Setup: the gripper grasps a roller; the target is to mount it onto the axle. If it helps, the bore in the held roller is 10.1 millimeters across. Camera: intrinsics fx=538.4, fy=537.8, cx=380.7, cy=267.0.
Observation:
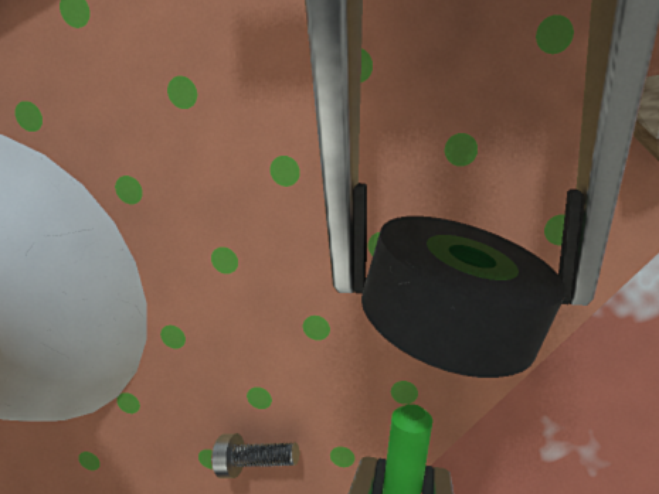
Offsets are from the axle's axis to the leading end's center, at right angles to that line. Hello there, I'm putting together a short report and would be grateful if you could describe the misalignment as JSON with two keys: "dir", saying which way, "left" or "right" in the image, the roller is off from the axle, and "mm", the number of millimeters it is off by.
{"dir": "right", "mm": 5}
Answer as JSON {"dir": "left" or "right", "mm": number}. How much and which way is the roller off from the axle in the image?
{"dir": "right", "mm": 5}
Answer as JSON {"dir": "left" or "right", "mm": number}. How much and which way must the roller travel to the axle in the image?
{"dir": "left", "mm": 5}
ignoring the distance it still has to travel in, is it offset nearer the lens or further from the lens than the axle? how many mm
nearer the lens, 2 mm
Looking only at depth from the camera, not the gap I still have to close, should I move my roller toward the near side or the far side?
Toward the far side.
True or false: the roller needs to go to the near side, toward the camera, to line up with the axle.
False
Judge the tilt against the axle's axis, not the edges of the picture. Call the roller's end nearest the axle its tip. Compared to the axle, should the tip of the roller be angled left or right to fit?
Right.
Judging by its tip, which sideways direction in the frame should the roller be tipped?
Right
